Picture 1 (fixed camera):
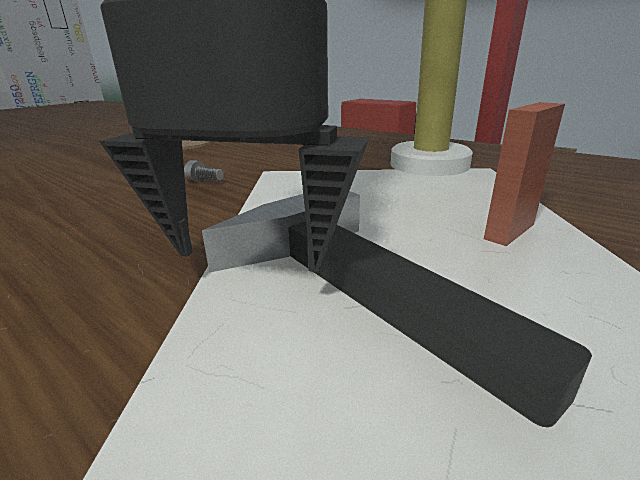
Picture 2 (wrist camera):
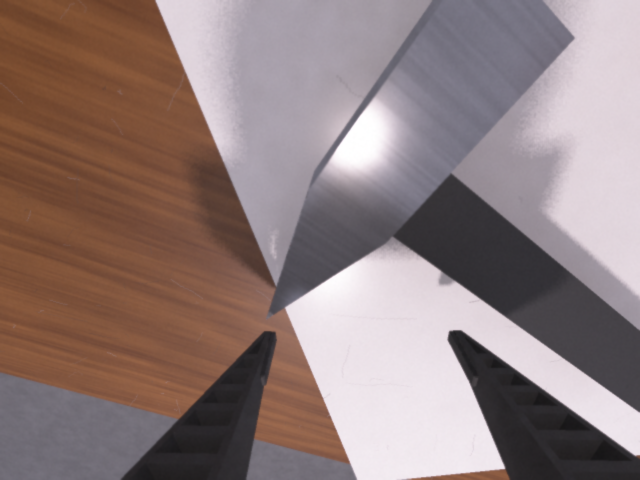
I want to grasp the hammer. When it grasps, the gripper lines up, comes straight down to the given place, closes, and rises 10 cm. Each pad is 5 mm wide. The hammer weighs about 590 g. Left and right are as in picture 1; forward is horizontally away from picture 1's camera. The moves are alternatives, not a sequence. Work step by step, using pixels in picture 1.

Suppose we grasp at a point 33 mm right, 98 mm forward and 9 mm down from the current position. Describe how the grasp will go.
Open fingertips: [272, 204] and [357, 211]
Their height above the table: 12 mm
Way in: clear.
The fingers overlap it by 17 mm from their tips.
They meet a corner or a slope.
That's too steep for friction to hold.
Answer: It slips out as the fingers close.

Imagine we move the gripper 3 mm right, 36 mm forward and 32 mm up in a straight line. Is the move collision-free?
Path of the gripper's tip: [247, 261] to [257, 181]
Height above the table: 20 mm to 53 mm
Nothing is in the way.
Answer: Yes.
